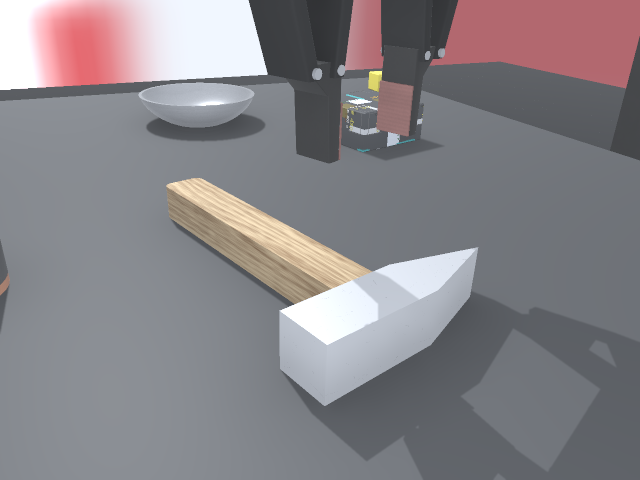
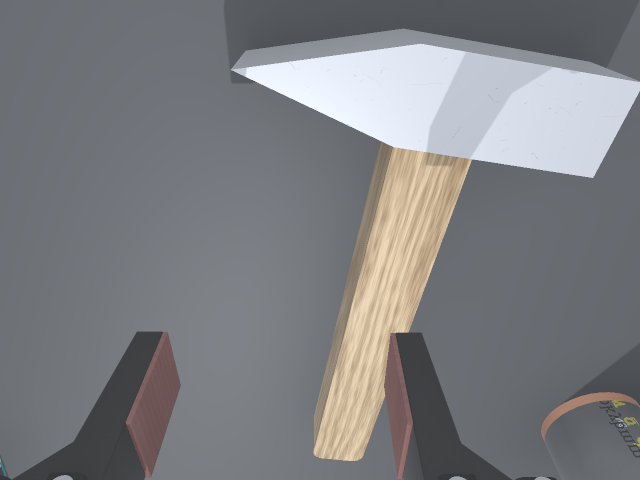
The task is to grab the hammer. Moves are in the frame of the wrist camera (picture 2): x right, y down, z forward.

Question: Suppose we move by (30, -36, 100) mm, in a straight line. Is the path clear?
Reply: No

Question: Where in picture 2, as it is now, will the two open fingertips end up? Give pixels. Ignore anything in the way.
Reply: (300, 231) and (415, 232)

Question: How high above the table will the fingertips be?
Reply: -34 mm
